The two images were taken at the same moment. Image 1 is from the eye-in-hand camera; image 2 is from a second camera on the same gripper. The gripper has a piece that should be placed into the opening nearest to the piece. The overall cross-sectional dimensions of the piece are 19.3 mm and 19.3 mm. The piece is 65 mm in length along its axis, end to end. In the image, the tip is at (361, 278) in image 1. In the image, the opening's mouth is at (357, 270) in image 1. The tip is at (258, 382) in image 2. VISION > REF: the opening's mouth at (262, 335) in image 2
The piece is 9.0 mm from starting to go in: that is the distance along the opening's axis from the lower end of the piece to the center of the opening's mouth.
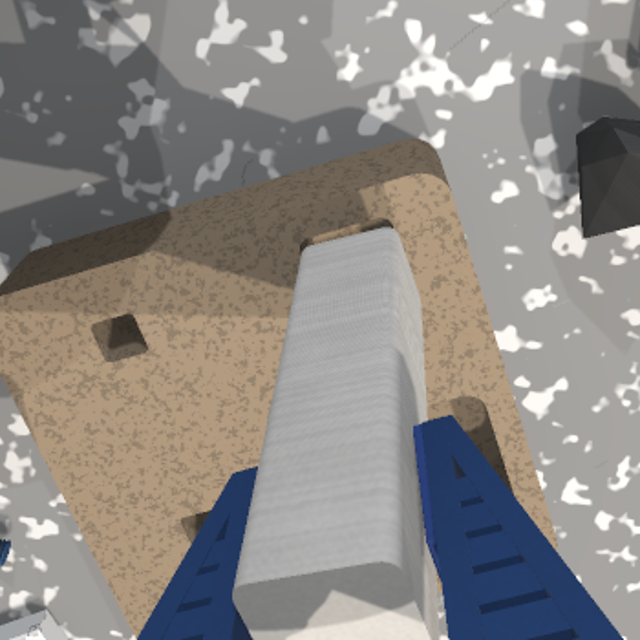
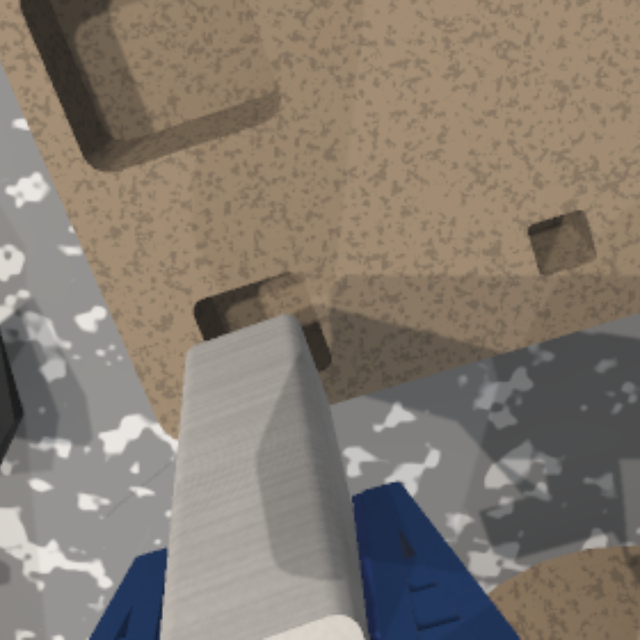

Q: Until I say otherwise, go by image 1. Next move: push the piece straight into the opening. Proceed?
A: Not yet. Tilt the piece's rear end 4° right and 6° toward the camera, pivoting on its tip. Move the piece 0.08 cm left and 0.32 cm away from the camera. Then guide it straight in.
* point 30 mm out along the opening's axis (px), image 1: (359, 360)
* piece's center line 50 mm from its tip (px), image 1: (346, 509)
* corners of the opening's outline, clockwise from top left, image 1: (296, 241), (389, 214), (416, 298), (326, 323)
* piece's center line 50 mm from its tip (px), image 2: (275, 607)
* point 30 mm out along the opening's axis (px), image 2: (260, 449)
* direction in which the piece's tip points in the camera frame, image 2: [-0.06, -0.16, 0.99]
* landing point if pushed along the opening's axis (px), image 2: (259, 352)
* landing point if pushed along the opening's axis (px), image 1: (360, 255)
